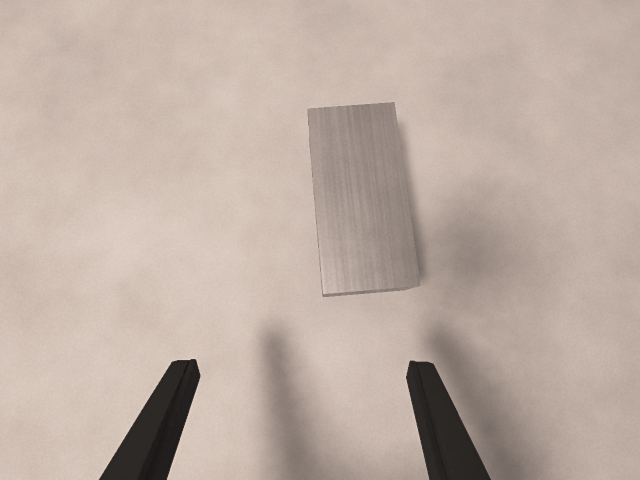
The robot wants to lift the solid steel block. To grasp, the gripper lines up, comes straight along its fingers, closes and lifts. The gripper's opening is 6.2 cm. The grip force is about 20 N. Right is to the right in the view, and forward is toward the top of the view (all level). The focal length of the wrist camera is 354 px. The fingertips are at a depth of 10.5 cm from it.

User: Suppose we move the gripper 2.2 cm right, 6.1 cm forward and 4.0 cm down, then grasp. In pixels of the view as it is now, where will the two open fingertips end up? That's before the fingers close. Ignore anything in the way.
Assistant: (287, 208) and (427, 209)

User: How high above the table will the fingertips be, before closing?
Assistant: 1.6 cm

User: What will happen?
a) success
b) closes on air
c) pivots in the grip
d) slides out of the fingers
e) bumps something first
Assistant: a

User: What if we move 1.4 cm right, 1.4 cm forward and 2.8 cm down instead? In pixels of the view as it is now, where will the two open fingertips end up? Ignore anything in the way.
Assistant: (261, 317) and (423, 318)

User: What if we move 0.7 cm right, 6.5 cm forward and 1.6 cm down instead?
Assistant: (243, 180) and (406, 181)

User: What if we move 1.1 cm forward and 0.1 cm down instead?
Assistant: (202, 330) and (405, 331)

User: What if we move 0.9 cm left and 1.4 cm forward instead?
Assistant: (173, 318) and (376, 319)

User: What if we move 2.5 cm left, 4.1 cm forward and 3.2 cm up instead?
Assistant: (55, 202) and (323, 204)

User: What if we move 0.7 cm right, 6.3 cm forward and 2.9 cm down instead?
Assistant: (248, 195) and (398, 196)

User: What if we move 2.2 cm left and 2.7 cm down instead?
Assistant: (162, 356) and (329, 357)
